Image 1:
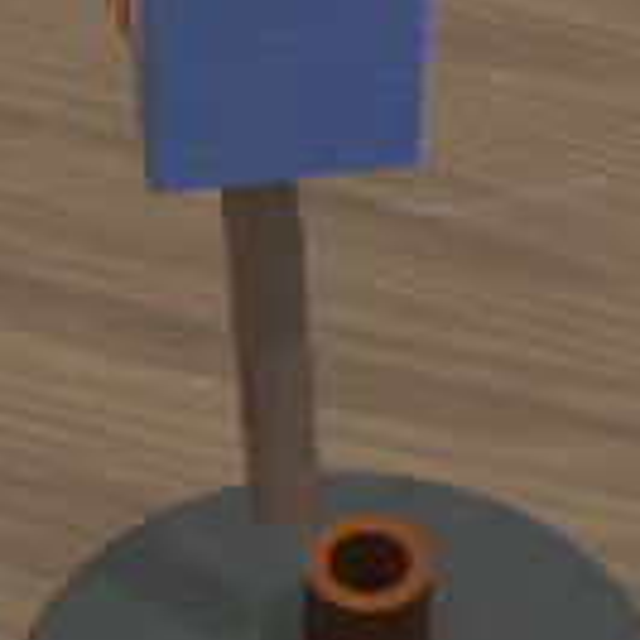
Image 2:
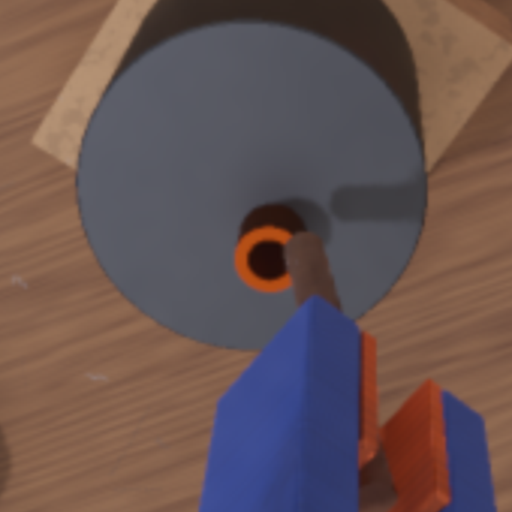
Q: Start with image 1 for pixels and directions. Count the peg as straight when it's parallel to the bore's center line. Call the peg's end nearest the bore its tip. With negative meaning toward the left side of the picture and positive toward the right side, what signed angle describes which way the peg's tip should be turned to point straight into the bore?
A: -4.1°
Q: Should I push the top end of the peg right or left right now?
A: Right
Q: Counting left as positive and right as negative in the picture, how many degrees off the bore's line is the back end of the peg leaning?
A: 4.1°
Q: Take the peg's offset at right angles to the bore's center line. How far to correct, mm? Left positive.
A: -6.0 mm
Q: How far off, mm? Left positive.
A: 6.0 mm
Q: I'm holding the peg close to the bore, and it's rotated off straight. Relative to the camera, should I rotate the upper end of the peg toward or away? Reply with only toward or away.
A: toward
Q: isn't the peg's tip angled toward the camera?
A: yes
